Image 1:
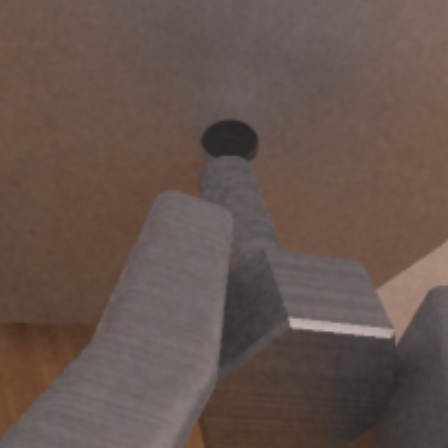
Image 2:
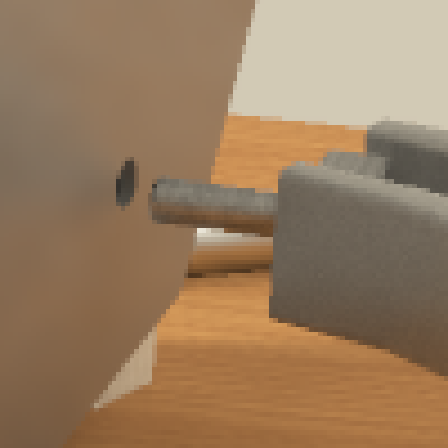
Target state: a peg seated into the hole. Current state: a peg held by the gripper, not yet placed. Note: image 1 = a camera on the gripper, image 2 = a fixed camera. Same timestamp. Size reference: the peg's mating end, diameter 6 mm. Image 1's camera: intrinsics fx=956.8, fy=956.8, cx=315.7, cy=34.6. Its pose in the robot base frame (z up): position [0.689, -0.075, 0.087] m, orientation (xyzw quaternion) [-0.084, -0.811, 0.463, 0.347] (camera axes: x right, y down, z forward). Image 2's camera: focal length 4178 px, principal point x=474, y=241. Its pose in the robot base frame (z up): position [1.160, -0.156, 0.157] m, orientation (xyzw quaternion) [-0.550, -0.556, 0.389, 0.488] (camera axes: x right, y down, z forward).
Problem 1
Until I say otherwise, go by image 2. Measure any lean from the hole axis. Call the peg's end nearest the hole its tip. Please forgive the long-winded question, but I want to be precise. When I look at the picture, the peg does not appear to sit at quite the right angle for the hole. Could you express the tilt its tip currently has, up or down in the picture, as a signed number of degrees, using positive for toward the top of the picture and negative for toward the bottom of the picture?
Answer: -4°
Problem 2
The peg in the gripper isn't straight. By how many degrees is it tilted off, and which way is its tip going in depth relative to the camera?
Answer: 12°, tip toward the camera
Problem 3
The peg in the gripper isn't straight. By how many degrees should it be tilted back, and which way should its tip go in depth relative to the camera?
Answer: 12°, tip away from the camera
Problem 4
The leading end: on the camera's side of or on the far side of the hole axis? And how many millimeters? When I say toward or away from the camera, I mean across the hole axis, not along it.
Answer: far side, 0.3 mm
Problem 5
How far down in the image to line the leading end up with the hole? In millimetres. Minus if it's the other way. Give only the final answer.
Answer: -1.3
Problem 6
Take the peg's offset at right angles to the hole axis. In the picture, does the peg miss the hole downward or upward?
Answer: It misses downward in the picture.
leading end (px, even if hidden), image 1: x=224, y=174
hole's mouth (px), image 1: x=229, y=145
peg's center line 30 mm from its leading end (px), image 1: x=301, y=401
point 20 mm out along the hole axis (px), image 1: x=233, y=261
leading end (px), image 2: x=153, y=199
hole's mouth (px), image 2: x=126, y=183
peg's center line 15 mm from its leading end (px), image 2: x=266, y=214
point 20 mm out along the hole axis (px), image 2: x=267, y=211
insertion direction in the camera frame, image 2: [-0.93, -0.18, 0.32]
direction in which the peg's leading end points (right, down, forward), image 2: [-0.98, -0.13, 0.12]
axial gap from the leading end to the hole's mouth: 4.0 mm
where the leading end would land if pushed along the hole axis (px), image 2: x=125, y=193
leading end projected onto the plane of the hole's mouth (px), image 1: x=223, y=154
